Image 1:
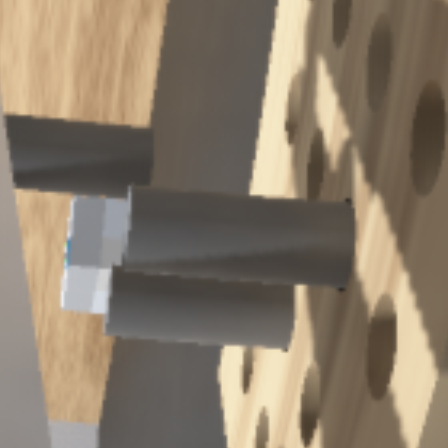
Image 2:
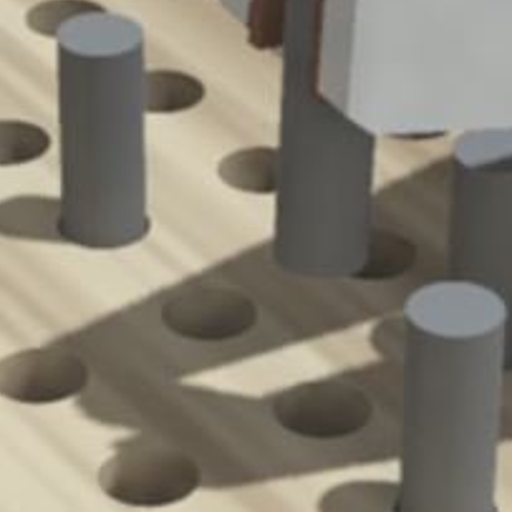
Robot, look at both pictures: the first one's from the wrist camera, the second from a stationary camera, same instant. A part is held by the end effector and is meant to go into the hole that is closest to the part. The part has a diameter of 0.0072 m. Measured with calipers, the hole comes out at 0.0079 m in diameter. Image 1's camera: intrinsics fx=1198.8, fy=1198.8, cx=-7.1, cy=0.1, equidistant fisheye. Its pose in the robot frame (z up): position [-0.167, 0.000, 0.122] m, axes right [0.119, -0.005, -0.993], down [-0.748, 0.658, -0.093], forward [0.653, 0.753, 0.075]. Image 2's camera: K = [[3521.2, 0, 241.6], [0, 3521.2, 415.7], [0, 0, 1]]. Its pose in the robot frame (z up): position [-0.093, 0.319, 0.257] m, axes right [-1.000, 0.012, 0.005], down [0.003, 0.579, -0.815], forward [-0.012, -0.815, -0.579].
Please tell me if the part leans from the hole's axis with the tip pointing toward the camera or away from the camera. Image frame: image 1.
Away
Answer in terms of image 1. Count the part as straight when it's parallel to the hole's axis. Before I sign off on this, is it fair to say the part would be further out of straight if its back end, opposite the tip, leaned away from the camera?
No
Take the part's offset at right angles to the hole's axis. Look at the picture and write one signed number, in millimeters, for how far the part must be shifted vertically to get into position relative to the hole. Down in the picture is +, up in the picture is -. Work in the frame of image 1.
-1.0 mm
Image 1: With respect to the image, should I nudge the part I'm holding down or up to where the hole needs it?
up
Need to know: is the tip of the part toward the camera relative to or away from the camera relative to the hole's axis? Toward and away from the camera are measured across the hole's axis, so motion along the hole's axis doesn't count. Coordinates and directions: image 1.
Away
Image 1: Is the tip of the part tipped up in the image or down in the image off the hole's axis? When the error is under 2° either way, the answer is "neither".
neither
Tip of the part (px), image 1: (148, 164)
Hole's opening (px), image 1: (315, 168)
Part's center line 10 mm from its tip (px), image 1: (45, 154)
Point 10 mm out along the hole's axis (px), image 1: (213, 160)
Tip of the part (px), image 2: (320, 255)
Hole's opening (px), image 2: (322, 409)
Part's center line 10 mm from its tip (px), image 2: (327, 137)
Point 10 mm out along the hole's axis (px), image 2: (325, 302)
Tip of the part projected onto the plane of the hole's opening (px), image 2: (316, 428)
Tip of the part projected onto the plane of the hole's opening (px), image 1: (309, 178)
